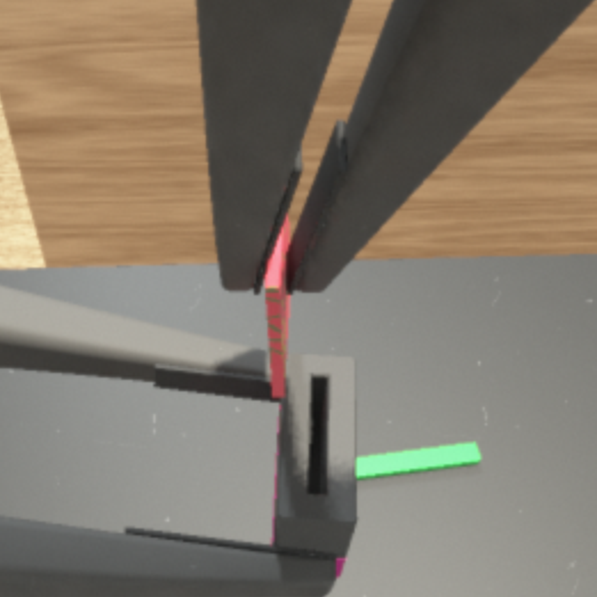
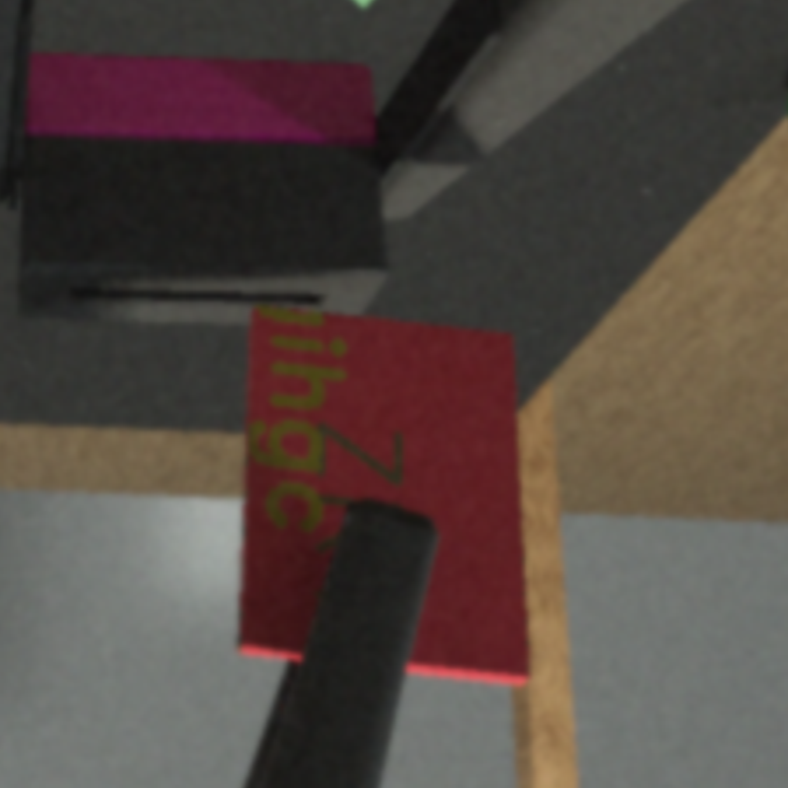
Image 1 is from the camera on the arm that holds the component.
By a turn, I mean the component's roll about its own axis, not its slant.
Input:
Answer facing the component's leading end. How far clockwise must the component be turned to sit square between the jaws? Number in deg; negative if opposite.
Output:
7

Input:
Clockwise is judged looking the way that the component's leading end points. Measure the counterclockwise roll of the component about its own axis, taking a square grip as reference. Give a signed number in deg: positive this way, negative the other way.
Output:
-7

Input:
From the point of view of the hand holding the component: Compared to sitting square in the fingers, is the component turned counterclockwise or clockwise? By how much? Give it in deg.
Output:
clockwise, 7 deg

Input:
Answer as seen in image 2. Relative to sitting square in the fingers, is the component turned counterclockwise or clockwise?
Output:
clockwise

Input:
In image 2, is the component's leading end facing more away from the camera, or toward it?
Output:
away
